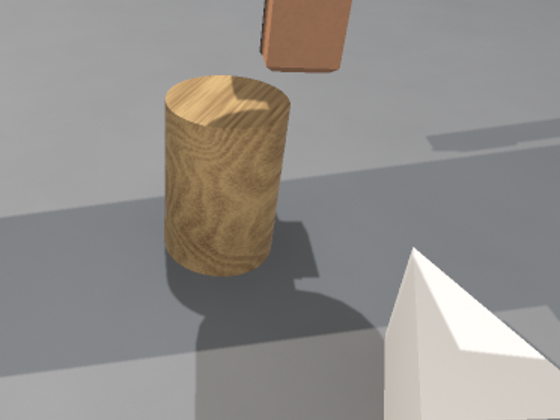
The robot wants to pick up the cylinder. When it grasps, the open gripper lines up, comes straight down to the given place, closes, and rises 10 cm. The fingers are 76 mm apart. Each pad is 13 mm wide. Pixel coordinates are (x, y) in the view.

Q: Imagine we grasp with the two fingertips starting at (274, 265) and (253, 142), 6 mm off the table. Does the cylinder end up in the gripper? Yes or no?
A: No
